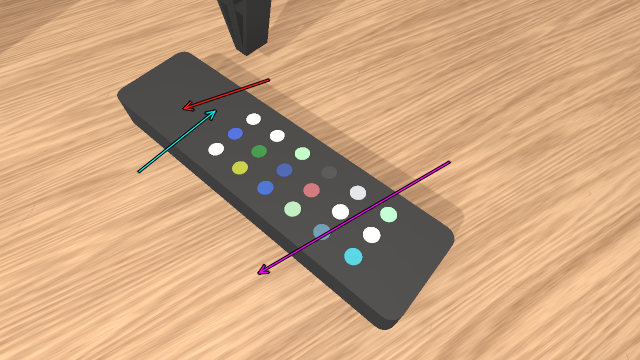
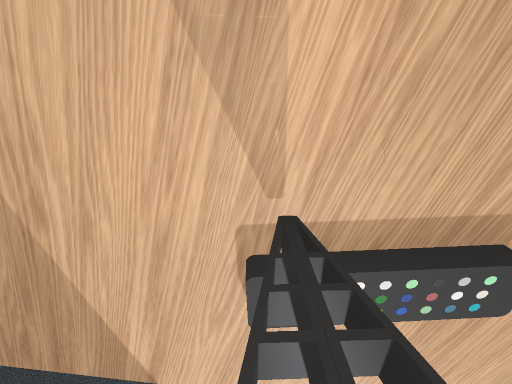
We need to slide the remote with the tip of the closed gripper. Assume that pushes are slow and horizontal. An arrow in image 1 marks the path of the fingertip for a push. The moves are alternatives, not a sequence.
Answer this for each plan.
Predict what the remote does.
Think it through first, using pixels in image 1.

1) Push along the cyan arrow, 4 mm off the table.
Center of mass: [267, 167]
Path: [139, 171] to [214, 111]
Looking along the push, its line passes 51 mm left of the center of mass.
Pushing on the left turns it clockwise.
Answer: It slides, and turns clockwise by about 25° (seen from above).

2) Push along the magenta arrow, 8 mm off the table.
Center of mass: [267, 167]
Path: [449, 162] to [259, 272]
Looking along the push, its line passes 43 mm left of the center of mass.
Pushing on the left turns it clockwise.
Answer: It slides, and turns clockwise by about 40° (seen from above).
